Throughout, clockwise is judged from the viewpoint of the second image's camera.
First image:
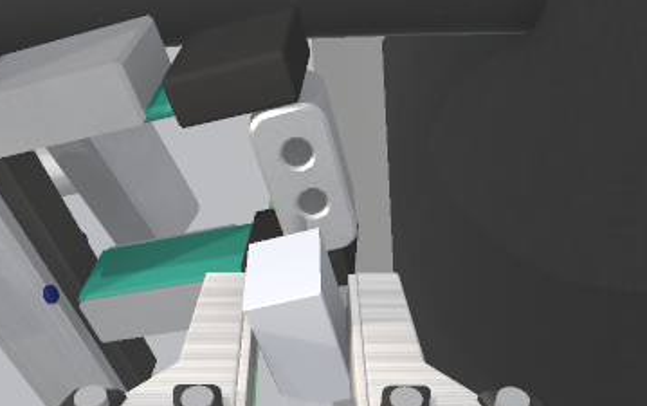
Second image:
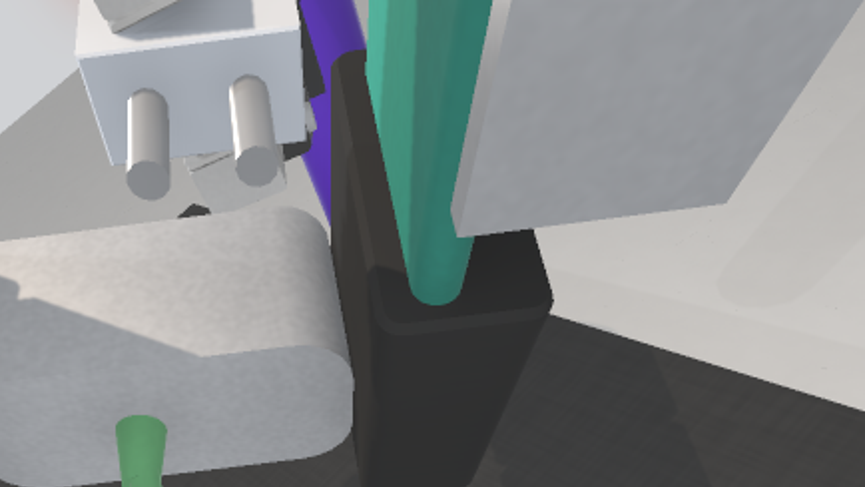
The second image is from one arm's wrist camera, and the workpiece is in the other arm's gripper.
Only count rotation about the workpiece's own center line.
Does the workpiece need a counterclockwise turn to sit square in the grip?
yes

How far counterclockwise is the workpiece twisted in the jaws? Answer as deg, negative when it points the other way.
-16

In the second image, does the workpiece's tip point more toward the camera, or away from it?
toward
